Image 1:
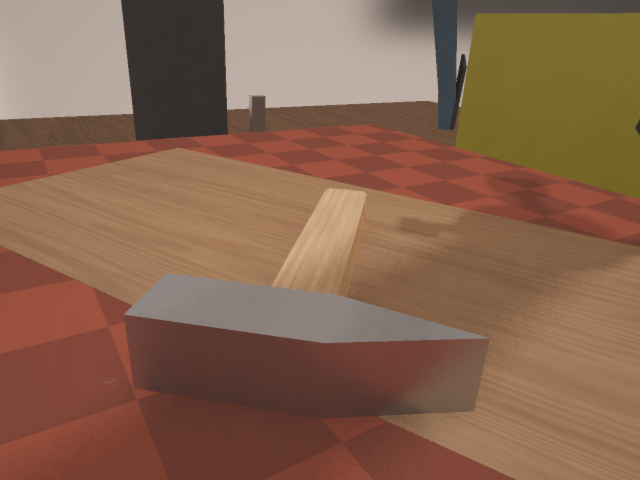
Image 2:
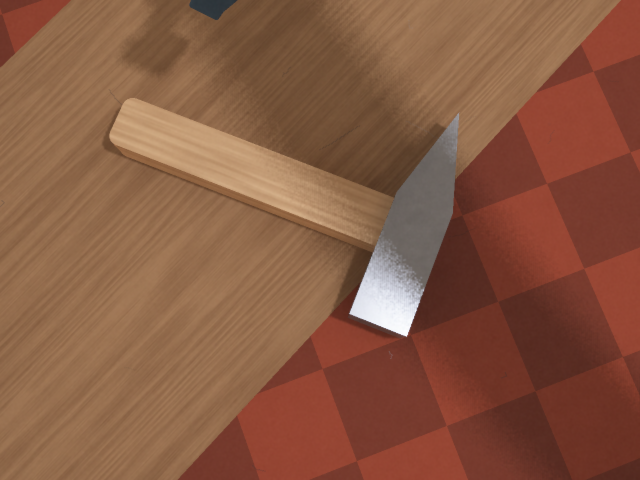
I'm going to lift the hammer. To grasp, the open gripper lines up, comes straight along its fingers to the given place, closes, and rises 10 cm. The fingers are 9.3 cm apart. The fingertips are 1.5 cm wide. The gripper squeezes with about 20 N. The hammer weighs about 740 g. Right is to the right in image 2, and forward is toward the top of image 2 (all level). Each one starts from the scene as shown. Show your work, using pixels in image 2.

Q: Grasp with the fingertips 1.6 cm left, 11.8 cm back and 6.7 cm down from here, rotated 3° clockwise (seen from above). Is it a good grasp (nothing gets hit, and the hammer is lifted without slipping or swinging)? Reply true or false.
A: Open fingertips: [188, 262] and [260, 109]
Their height above the table: 1.0 cm
Way in: clear.
The fingers overlap it by 1.7 cm from their tips.
Width at the pads: 2.9 cm
Once gripped, the pads press on it about 5° from head-on.
Weight: about 740 g
Center of mass: [395, 236]
That's more twist than the pads can resist.
Answer: false

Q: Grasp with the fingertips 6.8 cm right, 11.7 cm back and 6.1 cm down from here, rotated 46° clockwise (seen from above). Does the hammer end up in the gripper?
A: Open fingertips: [299, 215] and [458, 147]
Their height above the table: 1.7 cm
Way in: a finger hits the hammer at [300, 216].
Answer: No
